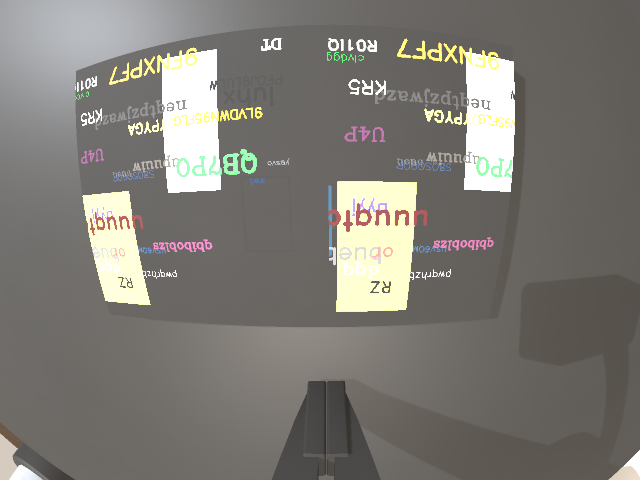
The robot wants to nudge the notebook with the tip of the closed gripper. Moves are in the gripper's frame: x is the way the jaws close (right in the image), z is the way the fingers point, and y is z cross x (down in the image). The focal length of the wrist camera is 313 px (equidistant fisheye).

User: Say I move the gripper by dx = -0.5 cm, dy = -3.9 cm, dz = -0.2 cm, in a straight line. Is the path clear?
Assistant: No
